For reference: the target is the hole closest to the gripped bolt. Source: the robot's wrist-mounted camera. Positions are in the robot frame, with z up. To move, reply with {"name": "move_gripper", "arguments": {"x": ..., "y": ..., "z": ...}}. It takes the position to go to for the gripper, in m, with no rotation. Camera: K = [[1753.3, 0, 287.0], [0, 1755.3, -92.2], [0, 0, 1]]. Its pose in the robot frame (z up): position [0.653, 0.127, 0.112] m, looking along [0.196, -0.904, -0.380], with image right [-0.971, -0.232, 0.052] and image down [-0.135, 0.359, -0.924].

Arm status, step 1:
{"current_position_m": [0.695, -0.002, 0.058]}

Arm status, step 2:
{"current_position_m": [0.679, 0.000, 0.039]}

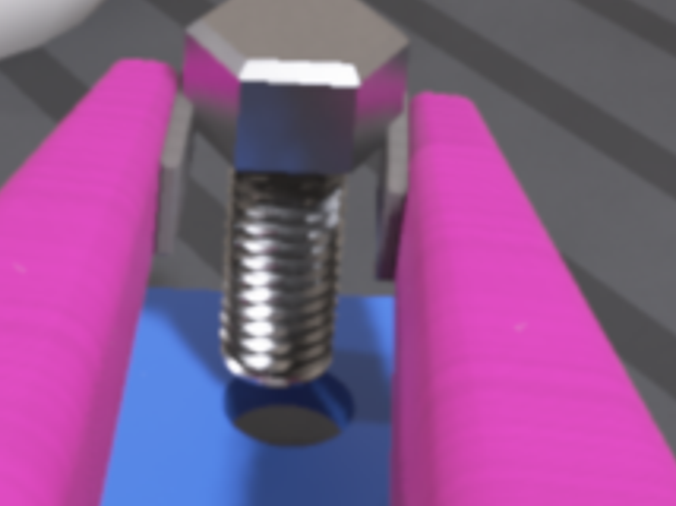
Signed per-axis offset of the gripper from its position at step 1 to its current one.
[-0.016, 0.002, -0.019]
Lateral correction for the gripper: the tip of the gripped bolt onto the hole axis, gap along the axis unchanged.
{"name": "move_gripper", "arguments": {"x": 0.677, "y": 0.003, "z": 0.039}}
